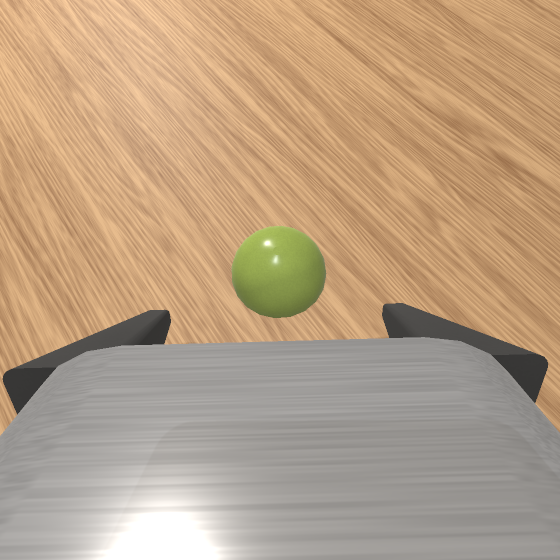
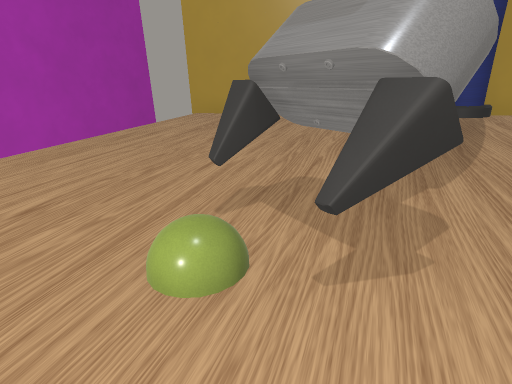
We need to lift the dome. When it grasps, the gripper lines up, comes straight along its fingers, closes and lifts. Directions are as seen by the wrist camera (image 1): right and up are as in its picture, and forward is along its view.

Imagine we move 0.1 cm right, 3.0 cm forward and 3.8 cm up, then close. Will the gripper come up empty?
Yes
